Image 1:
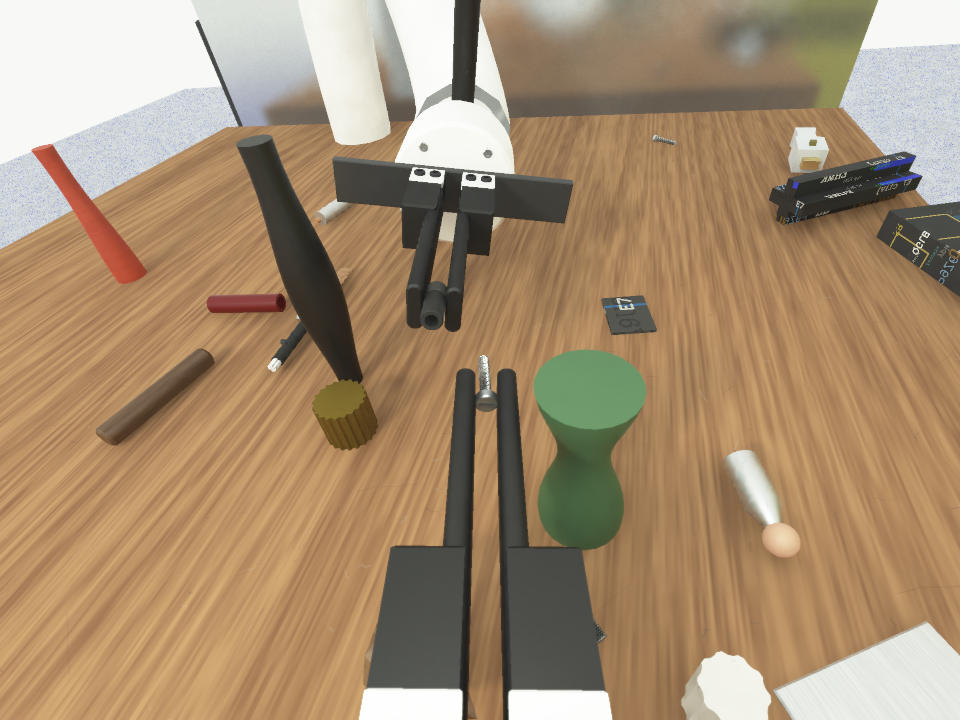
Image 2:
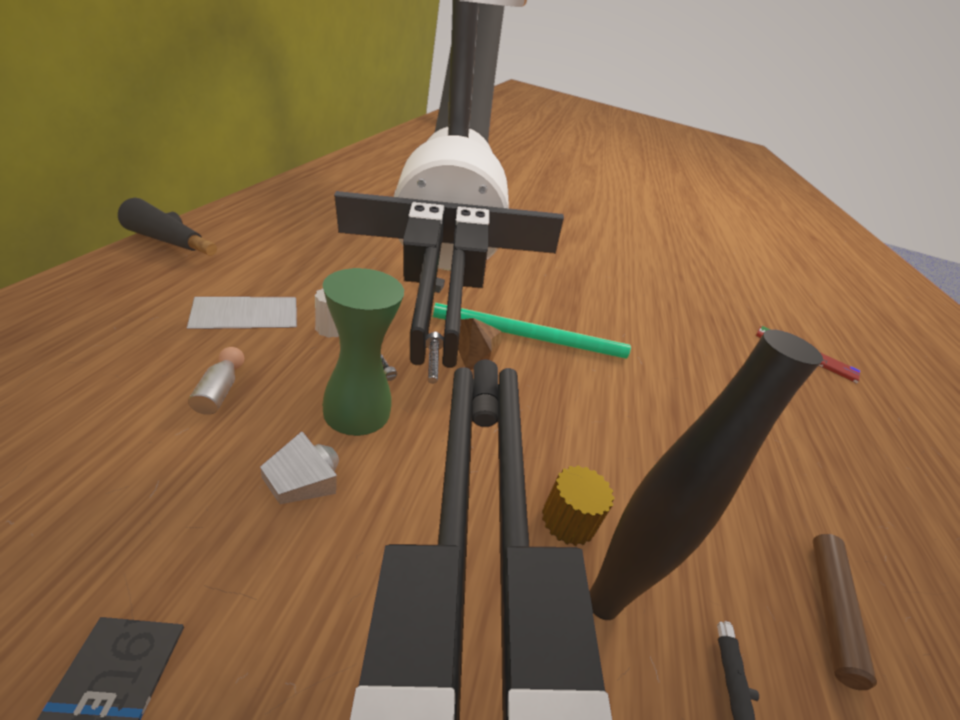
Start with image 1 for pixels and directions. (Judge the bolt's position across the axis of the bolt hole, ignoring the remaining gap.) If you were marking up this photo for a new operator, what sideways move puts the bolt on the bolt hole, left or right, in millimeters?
Left, 20.2 mm
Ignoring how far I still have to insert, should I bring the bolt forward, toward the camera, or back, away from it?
I should bring it forward.
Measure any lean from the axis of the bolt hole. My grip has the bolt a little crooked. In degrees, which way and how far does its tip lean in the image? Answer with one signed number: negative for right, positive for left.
3°
